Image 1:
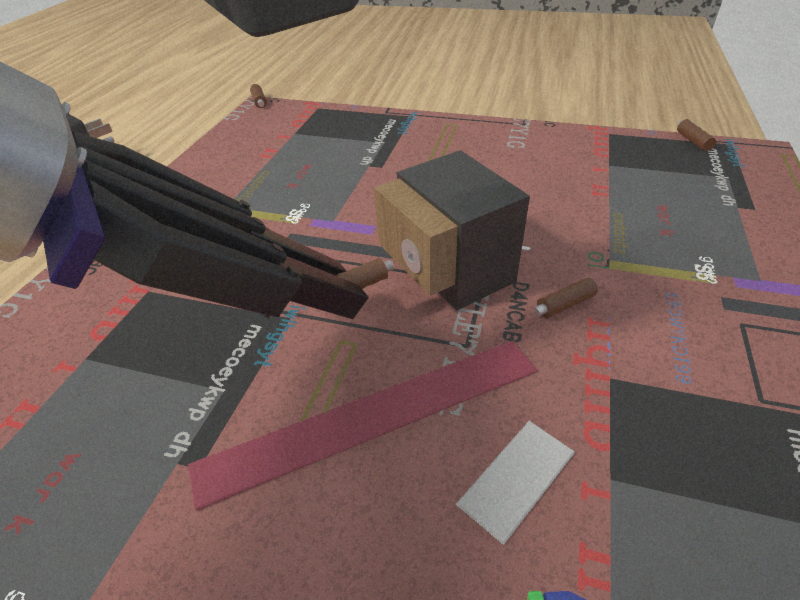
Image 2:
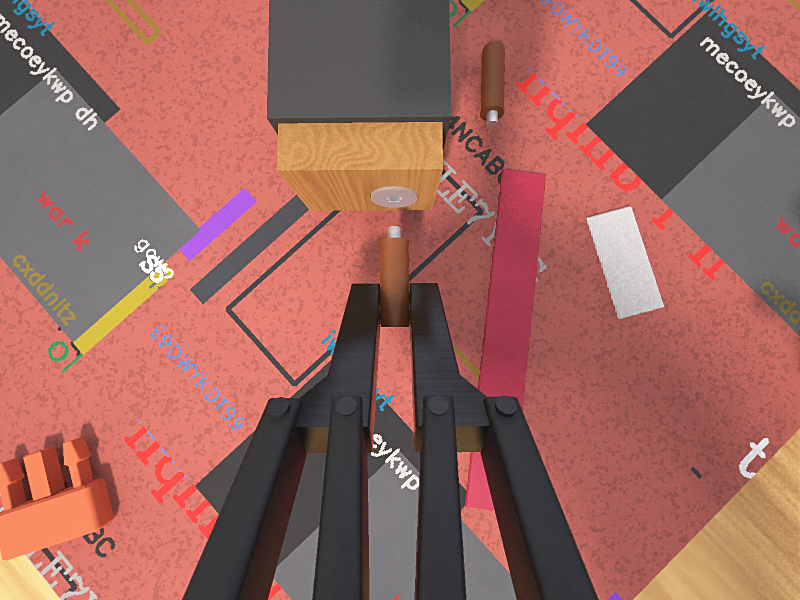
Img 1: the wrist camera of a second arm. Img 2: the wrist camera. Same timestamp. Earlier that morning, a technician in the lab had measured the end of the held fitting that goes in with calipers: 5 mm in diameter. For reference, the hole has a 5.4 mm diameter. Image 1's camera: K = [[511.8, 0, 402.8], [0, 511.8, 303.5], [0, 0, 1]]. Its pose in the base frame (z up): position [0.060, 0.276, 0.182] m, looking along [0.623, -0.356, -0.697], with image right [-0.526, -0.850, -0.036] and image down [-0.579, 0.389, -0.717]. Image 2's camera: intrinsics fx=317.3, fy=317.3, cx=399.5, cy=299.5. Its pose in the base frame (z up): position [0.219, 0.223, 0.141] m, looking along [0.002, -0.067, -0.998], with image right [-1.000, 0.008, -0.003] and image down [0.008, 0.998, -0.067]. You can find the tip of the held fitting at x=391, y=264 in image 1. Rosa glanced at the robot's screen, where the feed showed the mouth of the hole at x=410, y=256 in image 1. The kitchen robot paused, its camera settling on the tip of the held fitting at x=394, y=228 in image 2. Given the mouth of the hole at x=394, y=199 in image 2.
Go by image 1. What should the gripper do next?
It's lined up and straight, so guide it straight in.
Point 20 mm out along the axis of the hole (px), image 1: x=373, y=272
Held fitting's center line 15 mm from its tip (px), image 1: x=362, y=276
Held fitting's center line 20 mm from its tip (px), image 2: x=394, y=284
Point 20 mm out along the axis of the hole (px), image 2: x=394, y=254
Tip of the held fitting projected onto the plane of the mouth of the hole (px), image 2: x=394, y=198
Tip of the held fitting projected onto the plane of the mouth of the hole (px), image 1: x=410, y=256
